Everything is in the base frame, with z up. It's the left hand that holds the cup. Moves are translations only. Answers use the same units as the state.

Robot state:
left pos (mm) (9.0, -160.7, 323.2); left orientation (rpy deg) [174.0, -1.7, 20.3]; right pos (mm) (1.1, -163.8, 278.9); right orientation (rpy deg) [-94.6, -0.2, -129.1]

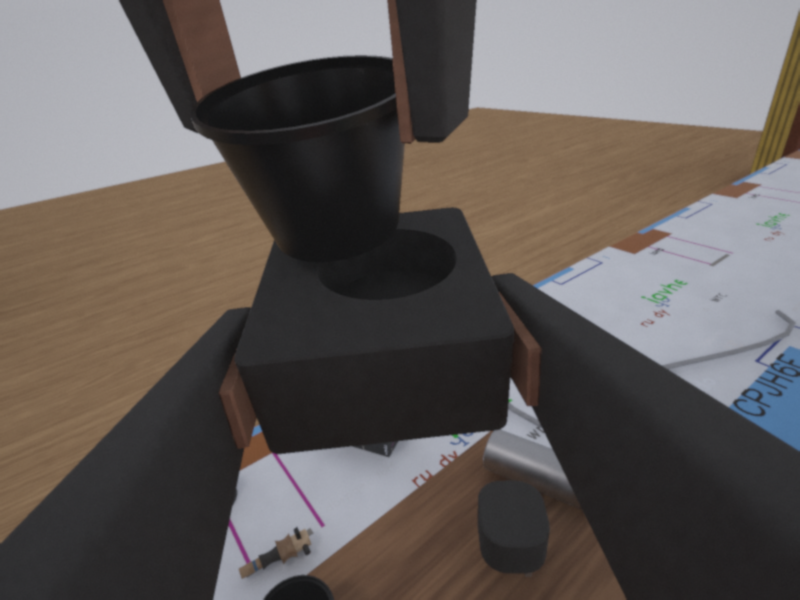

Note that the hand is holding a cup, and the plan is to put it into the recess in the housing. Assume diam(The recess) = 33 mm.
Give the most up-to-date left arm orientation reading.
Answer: [174.0, -1.7, 20.3]
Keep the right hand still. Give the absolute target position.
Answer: (1.1, -163.8, 278.9)
